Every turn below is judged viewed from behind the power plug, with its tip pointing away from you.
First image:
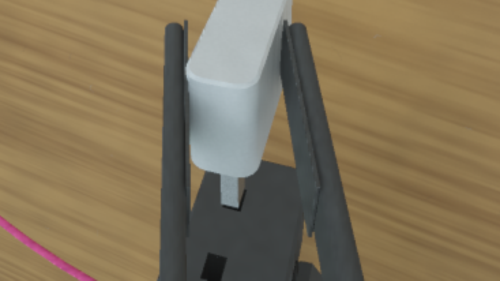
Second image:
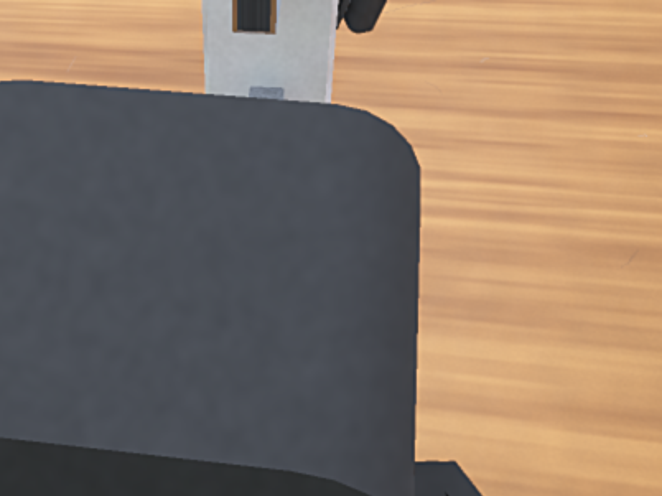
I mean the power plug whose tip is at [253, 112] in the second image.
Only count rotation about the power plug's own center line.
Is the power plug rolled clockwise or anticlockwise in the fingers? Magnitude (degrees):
Clockwise, 19°
